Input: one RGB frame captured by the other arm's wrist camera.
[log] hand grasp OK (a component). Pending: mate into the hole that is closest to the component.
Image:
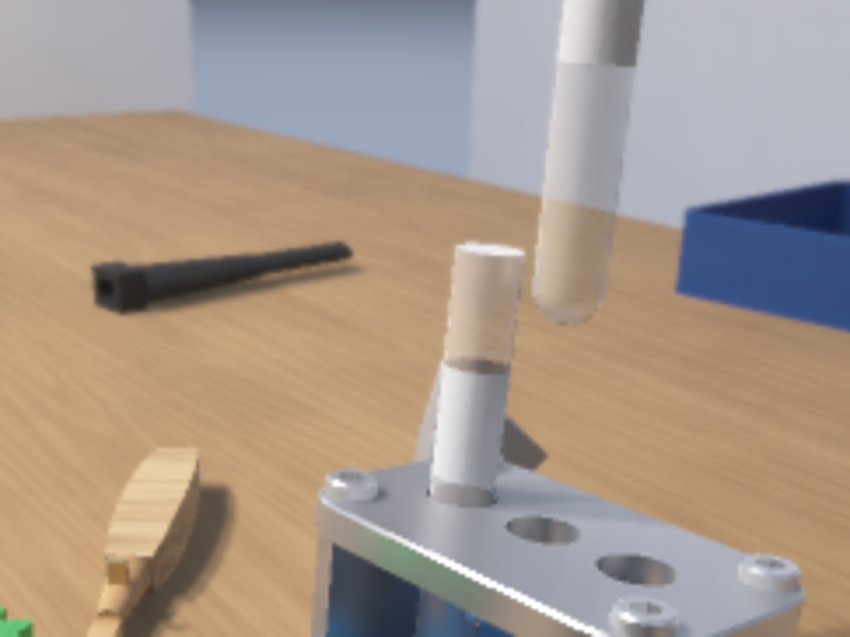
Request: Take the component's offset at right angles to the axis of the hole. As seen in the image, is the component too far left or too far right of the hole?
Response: Too far left
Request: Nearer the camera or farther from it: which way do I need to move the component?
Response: Nearer the camera.
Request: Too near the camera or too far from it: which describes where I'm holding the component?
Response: Too far from it.
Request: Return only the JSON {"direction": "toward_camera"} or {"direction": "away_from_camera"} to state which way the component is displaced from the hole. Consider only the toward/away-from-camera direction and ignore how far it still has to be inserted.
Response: {"direction": "away_from_camera"}
